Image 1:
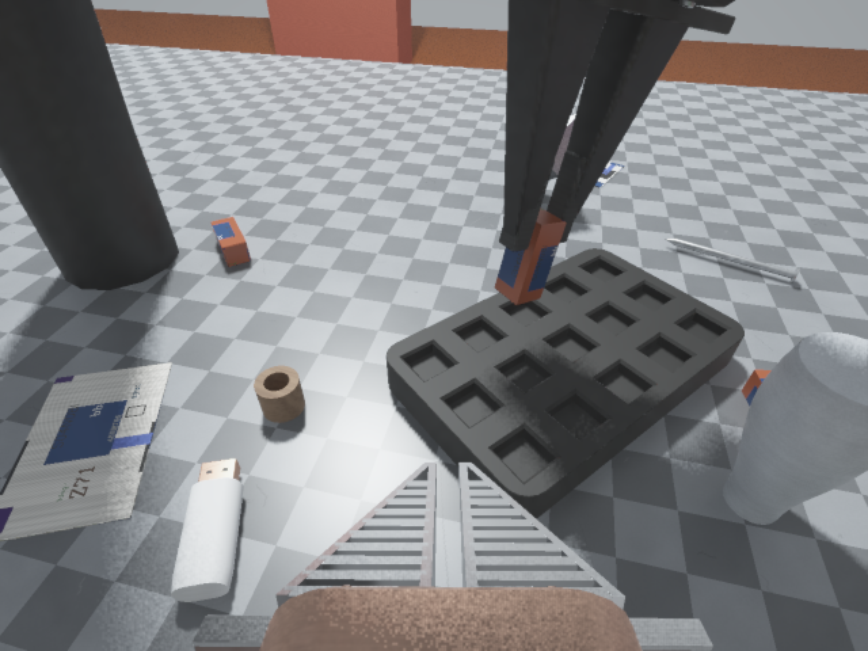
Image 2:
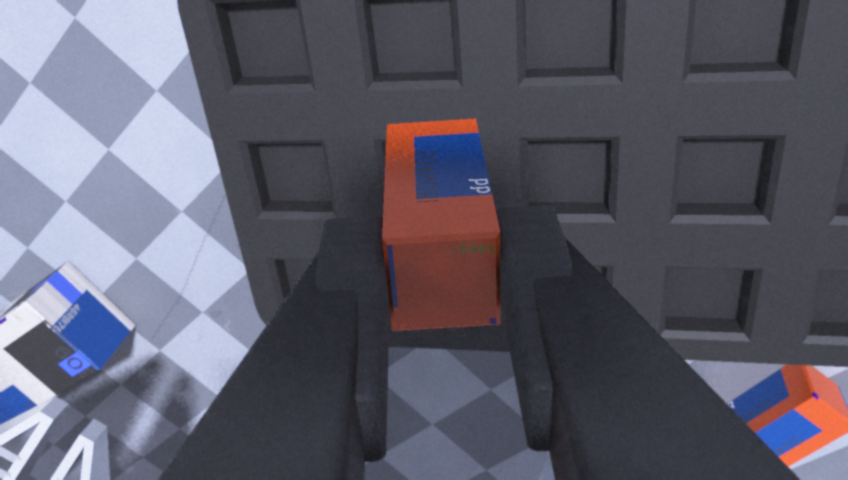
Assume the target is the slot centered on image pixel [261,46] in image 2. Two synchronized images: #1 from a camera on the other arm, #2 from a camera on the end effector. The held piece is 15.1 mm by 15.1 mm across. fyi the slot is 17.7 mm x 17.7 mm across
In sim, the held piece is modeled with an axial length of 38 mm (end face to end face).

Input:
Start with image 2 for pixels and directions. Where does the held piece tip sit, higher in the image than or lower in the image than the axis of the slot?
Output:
Lower
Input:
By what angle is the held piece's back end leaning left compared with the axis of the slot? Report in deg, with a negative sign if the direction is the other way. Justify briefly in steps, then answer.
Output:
Leading end at (433, 160)
30 mm back along its center line: (441, 253)
If it were straight, that would be at (399, 253)
The difference has a component of 41.7 px right
At about 6.98 px/mm, that's 41.7 / 6.98 = 6.0 mm
Its back end leans asin(6.0 / 30) = 12° that way, so its leading end points left
=> -12
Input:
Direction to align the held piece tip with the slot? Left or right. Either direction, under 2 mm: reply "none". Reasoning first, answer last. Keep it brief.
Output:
Leading end at (433, 160), slot at (261, 46)
Gap along the axis ≈ 28.3 mm
Pushed straight in, it lands at (456, 99)
Its miss has a component of 193.3 px right
Scale that way ≈ 4.69 px/mm
Offset = 193.3 / 4.69 = 41.2 mm
=> Left
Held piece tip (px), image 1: (516, 294)
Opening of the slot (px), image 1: (429, 359)
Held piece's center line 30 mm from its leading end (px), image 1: (535, 233)
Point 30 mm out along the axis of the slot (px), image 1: (428, 310)
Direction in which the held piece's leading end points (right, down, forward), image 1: [-0.17, 0.81, 0.56]
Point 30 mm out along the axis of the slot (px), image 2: (200, 100)
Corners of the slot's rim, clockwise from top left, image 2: (211, 5), (293, 1), (308, 85), (231, 87)
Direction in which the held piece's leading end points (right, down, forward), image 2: [-0.03, -0.53, 0.85]
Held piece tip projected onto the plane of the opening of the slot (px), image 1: (510, 339)
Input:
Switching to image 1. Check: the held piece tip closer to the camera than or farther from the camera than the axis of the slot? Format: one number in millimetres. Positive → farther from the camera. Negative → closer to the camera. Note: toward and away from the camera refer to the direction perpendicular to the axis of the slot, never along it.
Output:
+18.1
